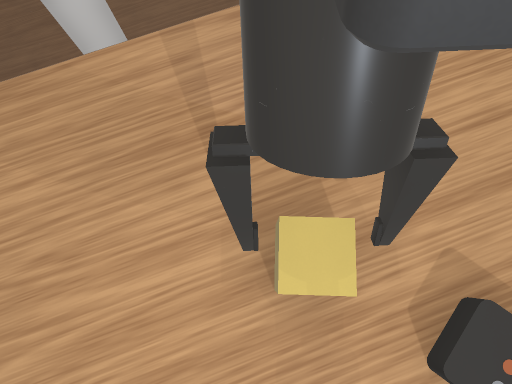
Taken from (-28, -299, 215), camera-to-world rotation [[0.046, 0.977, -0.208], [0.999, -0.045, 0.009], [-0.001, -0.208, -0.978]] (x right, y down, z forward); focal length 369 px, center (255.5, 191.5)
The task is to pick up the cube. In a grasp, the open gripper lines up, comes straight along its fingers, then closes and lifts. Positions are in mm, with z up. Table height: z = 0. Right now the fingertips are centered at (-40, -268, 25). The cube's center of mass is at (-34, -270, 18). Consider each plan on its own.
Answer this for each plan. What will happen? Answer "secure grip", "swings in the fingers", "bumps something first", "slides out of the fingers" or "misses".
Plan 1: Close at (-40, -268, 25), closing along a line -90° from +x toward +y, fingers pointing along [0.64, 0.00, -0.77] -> secure grip
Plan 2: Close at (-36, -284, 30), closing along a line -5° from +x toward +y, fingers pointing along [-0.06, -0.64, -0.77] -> secure grip
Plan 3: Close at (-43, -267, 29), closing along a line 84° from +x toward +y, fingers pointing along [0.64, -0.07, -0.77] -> secure grip
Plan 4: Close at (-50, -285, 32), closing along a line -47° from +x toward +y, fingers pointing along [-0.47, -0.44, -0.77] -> slides out of the fingers
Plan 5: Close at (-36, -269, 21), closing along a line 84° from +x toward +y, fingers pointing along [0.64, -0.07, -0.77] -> secure grip
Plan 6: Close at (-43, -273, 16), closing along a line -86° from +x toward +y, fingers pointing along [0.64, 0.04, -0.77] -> secure grip
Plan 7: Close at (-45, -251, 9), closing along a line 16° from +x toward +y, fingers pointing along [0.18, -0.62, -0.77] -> slides out of the fingers
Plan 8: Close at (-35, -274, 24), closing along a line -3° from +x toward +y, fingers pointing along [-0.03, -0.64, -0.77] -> secure grip
